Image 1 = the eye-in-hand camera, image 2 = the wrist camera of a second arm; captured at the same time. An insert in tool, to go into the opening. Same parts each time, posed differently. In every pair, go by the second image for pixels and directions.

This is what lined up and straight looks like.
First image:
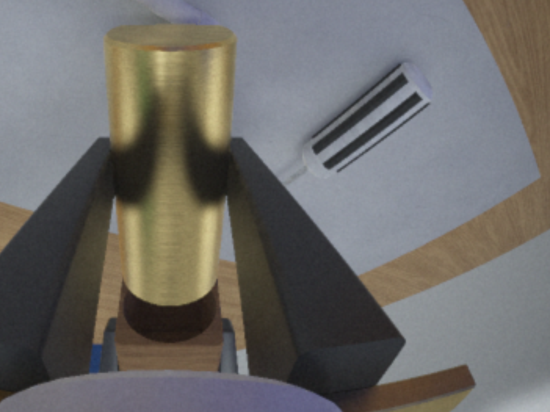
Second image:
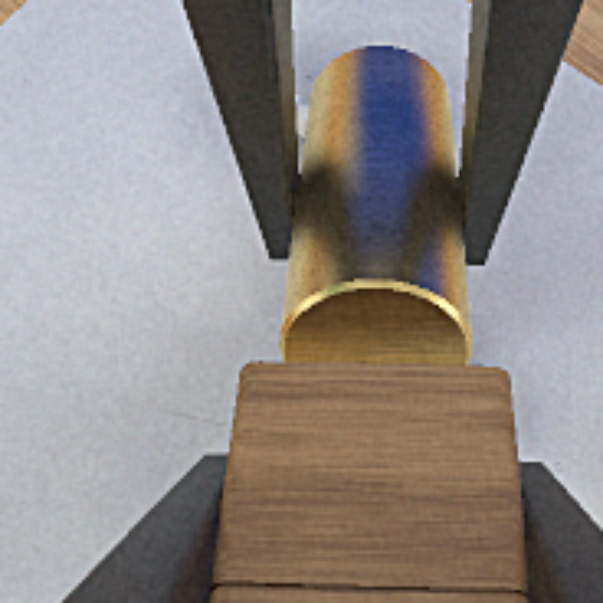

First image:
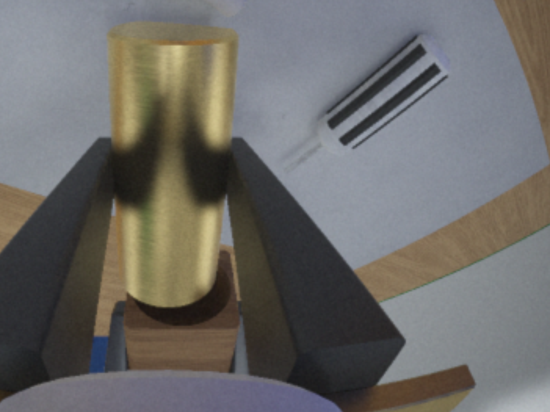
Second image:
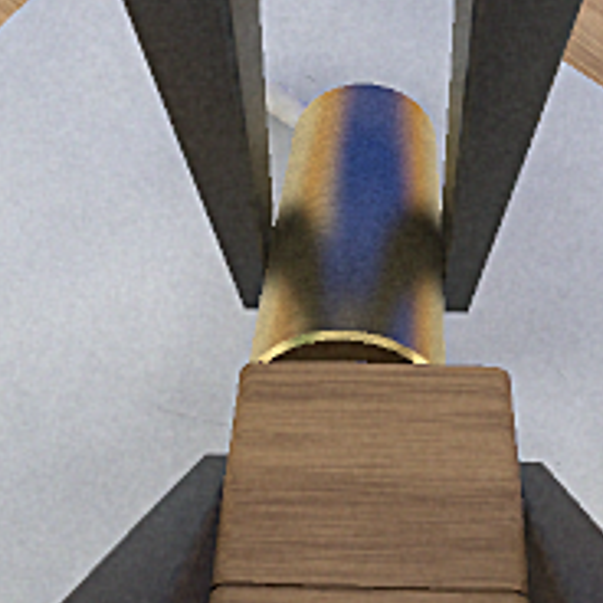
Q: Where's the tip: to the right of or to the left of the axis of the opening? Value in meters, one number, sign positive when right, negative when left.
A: -0.0056
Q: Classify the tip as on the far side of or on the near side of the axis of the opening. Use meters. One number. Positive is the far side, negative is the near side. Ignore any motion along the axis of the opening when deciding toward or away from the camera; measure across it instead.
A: 0.0002
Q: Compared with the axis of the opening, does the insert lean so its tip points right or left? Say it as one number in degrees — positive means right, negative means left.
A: -1
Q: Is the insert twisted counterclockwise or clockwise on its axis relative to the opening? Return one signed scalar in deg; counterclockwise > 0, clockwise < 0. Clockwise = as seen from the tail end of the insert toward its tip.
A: -22
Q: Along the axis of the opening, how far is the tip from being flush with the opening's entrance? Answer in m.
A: 0.0077 m
